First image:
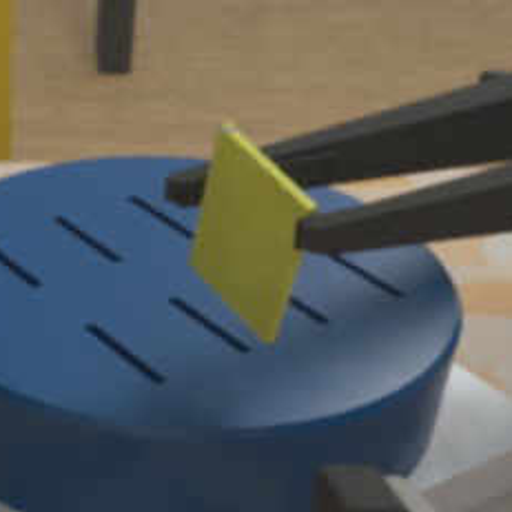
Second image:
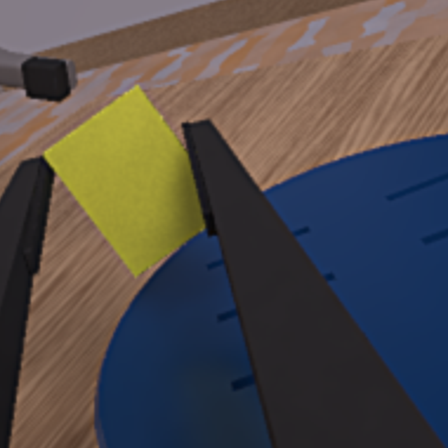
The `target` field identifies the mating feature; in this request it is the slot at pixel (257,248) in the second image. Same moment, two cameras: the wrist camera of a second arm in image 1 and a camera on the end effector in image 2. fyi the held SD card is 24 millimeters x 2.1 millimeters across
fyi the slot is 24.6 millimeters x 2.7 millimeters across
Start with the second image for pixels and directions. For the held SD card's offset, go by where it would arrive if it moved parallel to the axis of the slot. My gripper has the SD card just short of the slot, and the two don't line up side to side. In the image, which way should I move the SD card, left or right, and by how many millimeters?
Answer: Right, 14.5 mm
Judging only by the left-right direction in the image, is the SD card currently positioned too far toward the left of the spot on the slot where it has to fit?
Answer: Yes
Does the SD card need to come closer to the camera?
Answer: No.
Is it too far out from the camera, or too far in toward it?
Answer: Too far in toward the camera, 12.5 mm.
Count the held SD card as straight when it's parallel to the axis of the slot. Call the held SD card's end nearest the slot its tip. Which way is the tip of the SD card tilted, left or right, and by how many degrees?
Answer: Right, 14 degrees
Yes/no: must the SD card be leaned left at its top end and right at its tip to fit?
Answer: no
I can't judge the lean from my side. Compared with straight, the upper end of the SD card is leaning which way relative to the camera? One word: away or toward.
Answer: away
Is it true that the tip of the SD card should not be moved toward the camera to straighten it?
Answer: Yes
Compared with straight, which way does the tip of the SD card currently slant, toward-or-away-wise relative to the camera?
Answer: Toward the camera
